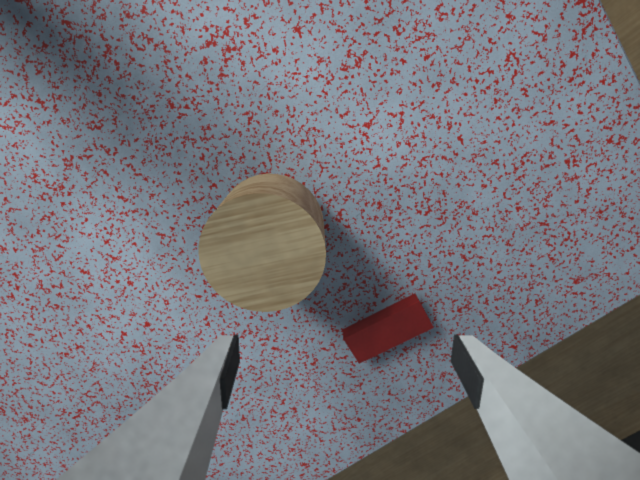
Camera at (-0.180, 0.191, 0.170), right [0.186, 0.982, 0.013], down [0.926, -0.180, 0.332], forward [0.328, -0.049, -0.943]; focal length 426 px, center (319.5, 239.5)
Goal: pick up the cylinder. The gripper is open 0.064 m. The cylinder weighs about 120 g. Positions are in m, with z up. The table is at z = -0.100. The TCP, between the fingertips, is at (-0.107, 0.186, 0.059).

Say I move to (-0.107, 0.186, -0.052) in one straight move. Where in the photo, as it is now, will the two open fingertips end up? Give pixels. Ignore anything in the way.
(273, 231) and (390, 232)

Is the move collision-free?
No
